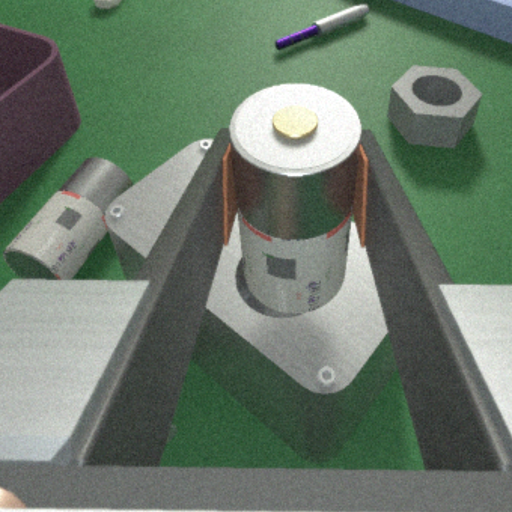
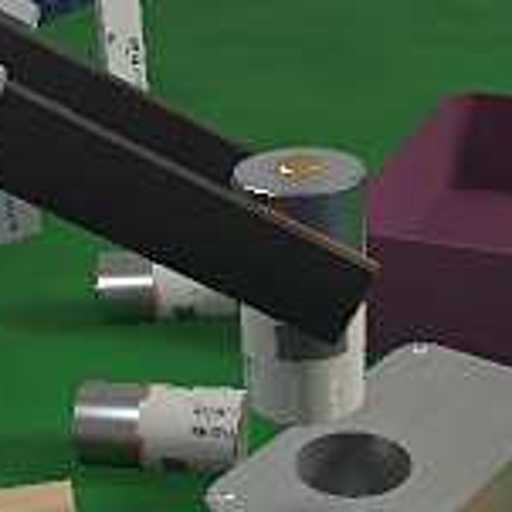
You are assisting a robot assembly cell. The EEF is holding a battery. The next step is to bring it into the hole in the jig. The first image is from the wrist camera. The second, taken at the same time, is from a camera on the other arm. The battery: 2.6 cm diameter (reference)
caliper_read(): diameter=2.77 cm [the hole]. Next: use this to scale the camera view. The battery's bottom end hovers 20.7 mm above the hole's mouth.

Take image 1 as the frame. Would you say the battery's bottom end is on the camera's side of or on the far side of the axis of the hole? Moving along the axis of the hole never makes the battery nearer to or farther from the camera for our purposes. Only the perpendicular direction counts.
Camera's side
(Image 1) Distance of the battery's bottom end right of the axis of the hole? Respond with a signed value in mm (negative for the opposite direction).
3.4
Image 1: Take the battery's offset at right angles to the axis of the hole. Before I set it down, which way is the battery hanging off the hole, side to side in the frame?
Right
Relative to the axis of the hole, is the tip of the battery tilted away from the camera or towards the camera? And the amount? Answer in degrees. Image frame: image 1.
Away, 0.9 degrees
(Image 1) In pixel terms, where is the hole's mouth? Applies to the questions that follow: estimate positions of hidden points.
(282, 274)
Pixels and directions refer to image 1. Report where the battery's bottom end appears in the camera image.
(294, 267)
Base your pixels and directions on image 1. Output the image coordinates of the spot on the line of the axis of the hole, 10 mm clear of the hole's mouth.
(282, 254)
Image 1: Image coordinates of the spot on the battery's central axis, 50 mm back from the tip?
(295, 124)
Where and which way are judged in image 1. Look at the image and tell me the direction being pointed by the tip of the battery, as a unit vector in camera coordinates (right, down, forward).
[0.00, 0.73, 0.68]
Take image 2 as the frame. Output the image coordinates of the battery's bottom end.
(304, 395)
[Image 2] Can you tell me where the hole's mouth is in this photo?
(352, 463)
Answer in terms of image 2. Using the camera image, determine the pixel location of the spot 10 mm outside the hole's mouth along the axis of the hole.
(353, 426)
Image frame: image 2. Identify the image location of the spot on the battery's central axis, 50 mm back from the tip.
(299, 168)
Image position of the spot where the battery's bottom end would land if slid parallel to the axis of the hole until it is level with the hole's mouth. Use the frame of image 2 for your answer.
(305, 473)
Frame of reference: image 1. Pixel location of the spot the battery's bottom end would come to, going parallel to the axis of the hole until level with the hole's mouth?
(294, 309)
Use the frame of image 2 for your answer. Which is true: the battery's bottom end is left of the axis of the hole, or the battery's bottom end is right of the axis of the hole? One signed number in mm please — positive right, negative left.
-11.0
